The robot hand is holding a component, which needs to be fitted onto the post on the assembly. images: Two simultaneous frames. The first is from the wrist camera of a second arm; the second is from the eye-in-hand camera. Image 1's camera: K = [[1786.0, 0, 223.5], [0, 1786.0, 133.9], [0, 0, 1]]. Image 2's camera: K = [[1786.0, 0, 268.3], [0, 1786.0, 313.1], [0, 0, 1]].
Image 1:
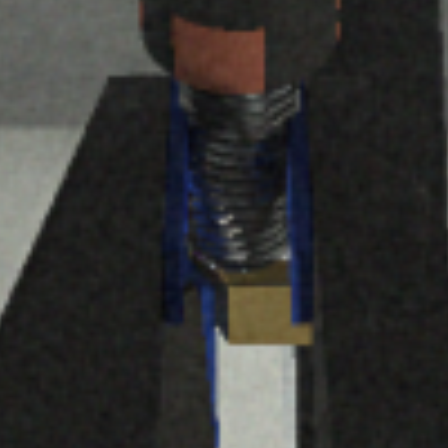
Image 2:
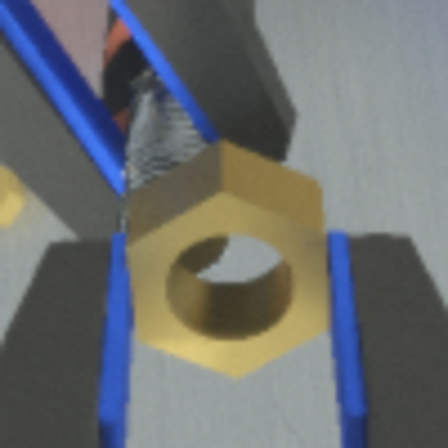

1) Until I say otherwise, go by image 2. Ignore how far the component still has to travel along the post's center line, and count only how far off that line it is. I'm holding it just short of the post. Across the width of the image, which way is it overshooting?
To the right.
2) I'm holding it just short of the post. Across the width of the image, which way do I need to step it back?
To the left.
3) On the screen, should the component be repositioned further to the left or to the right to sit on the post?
It should be repositioned further to the left.
